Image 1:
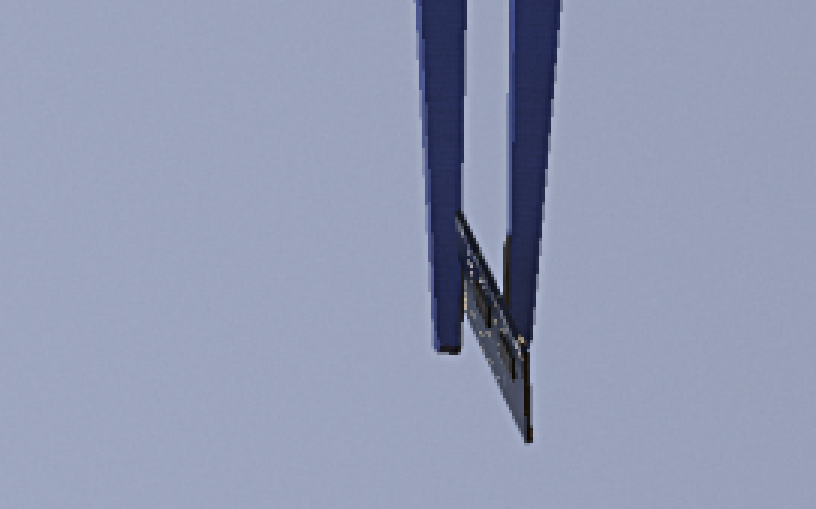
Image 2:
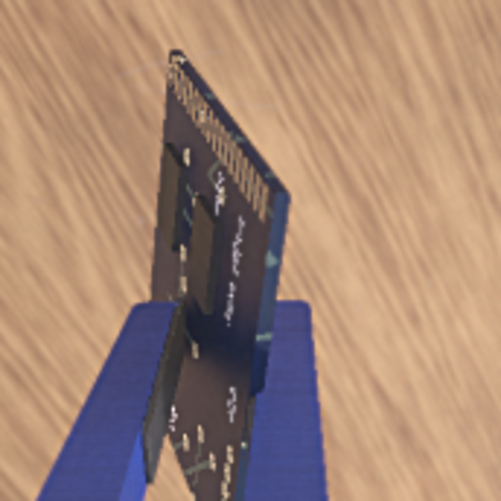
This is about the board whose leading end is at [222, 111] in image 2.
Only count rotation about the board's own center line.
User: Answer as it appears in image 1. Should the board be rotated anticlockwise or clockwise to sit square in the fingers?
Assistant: clockwise
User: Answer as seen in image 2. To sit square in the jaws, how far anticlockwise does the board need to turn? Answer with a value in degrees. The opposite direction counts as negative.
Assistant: -22
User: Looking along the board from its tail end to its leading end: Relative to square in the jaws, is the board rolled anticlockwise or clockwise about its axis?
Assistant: clockwise
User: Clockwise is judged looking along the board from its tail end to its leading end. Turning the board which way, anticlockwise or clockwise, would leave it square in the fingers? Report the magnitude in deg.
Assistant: 22 deg anticlockwise
